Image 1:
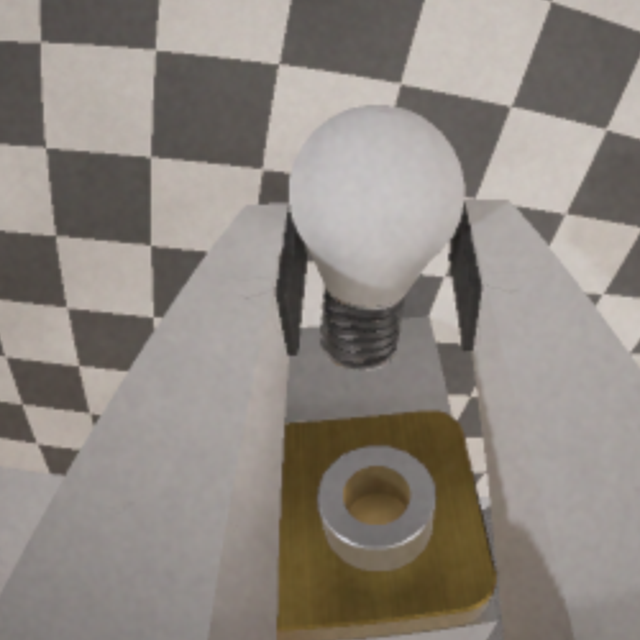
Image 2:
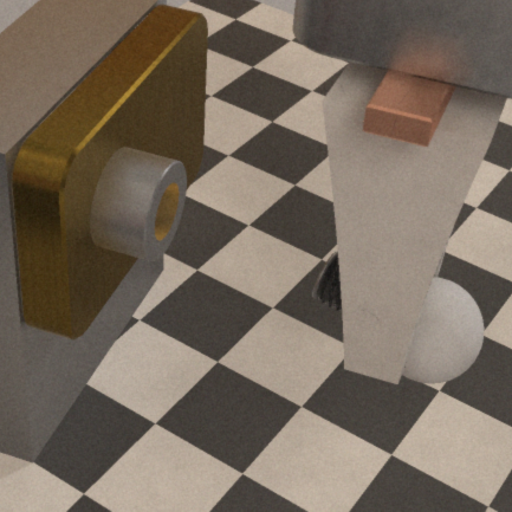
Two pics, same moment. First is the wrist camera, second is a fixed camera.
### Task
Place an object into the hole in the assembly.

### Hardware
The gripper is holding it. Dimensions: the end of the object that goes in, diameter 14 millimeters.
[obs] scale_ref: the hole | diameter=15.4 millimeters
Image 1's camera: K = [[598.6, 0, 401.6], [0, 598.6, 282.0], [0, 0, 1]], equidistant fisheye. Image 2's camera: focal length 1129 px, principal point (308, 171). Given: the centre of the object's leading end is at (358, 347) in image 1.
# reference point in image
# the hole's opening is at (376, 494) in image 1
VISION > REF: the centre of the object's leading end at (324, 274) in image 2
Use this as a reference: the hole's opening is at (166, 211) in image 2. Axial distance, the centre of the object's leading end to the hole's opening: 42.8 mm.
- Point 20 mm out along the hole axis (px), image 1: (374, 449)
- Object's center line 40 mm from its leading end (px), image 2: (466, 348)
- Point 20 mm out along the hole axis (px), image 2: (239, 231)
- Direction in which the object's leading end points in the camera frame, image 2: [-0.87, -0.44, 0.23]
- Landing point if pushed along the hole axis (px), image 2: (168, 231)
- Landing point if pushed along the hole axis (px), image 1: (366, 466)
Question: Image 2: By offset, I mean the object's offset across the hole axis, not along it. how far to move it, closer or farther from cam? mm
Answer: closer, 6.1 mm
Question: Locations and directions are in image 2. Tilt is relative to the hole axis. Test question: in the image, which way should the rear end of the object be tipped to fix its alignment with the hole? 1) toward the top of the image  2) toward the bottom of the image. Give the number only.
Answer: 1
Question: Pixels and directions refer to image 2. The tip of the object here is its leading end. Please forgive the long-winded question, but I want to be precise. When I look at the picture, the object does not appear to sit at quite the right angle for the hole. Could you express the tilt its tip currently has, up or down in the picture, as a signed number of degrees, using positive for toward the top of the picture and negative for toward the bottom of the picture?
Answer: +12°
